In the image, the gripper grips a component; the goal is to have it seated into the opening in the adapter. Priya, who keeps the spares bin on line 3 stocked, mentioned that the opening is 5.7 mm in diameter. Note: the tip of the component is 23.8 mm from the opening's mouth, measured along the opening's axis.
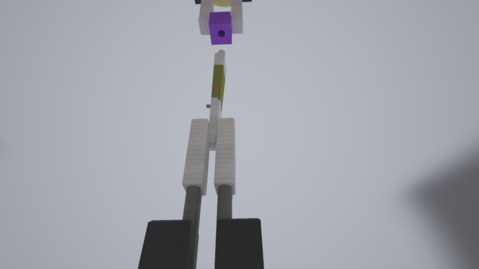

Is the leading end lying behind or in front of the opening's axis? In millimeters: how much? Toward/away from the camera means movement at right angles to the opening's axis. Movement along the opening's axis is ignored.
1.2 mm in front
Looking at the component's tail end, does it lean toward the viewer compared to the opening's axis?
no
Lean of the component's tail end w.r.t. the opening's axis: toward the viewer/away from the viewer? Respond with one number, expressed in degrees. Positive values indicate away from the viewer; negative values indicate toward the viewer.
3
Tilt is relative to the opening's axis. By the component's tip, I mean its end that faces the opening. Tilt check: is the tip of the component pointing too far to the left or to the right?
right
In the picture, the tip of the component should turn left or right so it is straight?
left
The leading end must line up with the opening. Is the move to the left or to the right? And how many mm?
0.8 mm left
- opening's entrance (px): (221, 33)
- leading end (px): (221, 52)
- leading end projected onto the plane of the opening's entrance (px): (222, 32)
